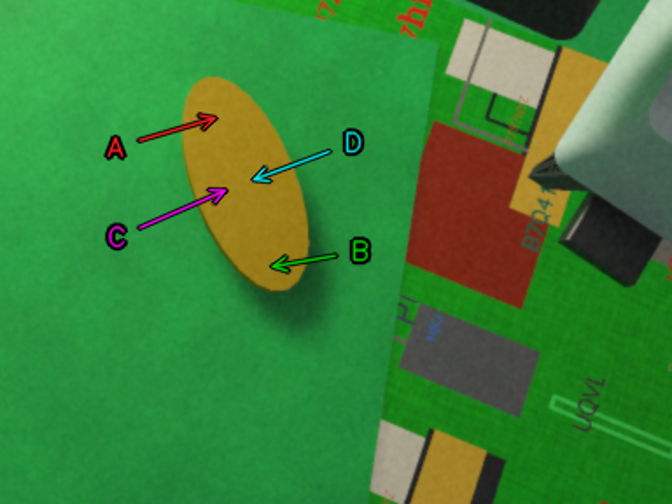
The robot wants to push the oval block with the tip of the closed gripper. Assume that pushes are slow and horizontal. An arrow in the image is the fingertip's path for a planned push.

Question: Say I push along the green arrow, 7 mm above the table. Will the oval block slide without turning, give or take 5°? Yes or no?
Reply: No
